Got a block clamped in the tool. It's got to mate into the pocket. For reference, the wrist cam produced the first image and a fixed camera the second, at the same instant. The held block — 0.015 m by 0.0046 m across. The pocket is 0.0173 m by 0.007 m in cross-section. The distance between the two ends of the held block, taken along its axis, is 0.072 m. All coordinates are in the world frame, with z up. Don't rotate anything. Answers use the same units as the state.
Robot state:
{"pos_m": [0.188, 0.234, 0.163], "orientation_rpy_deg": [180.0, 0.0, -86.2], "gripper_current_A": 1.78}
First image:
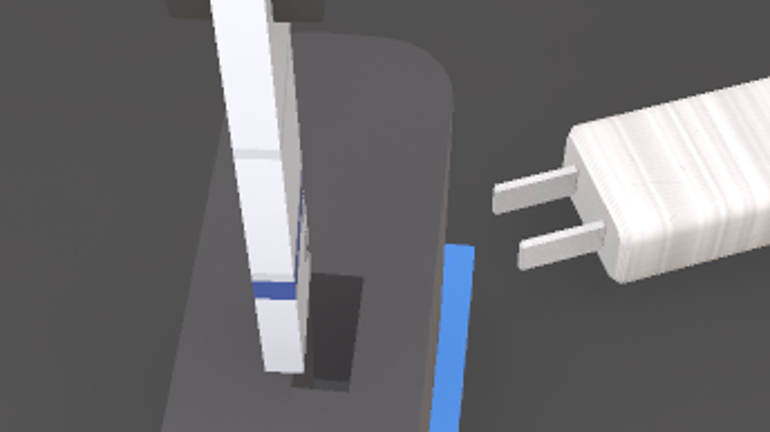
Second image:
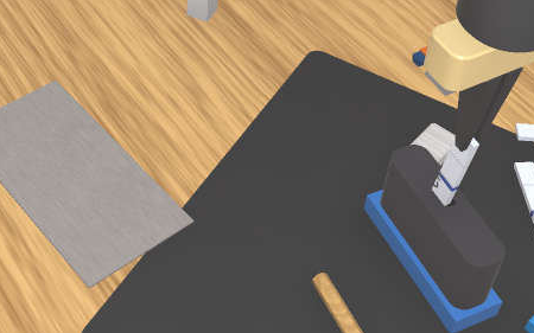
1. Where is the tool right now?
[0.188, 0.234, 0.163]
